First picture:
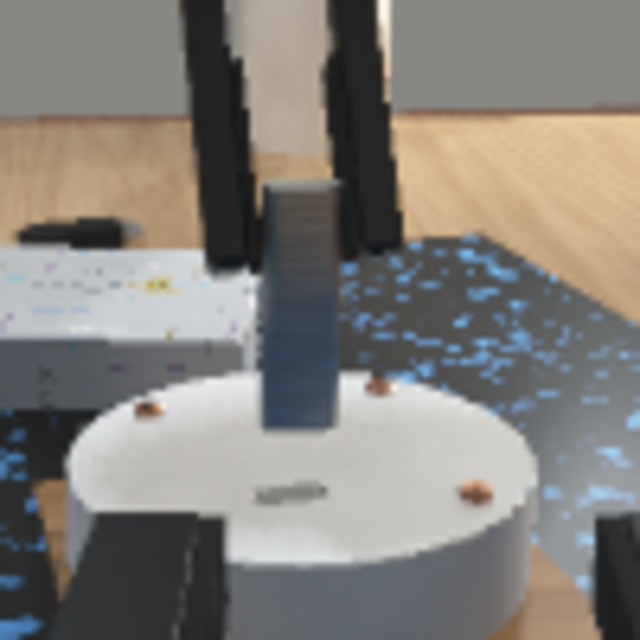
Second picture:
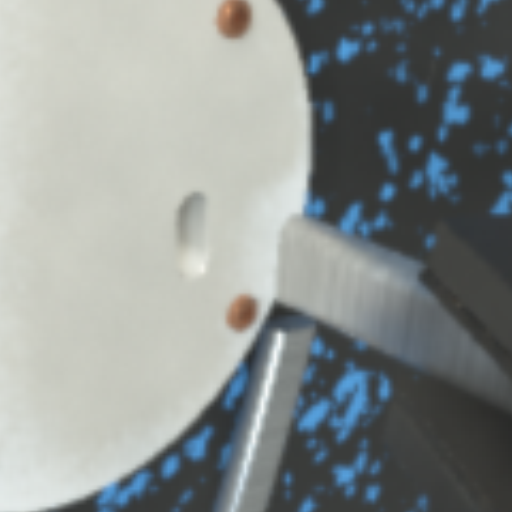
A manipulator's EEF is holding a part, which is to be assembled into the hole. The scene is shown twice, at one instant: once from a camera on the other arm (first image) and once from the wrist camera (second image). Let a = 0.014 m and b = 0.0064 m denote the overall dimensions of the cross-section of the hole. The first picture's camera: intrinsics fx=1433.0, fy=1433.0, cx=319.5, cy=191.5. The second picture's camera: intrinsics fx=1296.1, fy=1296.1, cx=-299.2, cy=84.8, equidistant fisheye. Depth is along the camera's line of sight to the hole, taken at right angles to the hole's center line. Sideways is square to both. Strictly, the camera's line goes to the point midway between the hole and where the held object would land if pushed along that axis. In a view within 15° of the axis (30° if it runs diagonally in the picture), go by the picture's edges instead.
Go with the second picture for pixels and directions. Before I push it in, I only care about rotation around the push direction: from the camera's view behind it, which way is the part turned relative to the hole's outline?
Clockwise

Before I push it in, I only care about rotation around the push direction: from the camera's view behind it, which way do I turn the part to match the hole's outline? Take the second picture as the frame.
Counterclockwise

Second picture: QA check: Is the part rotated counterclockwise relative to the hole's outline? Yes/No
No

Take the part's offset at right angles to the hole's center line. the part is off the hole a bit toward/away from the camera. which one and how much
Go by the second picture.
away, 4 mm

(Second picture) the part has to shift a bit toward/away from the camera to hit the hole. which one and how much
toward, 4 mm

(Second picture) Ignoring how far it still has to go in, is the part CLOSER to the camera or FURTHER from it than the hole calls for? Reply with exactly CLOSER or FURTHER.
FURTHER

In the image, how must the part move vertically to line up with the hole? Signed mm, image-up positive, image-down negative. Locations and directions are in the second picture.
-3 mm
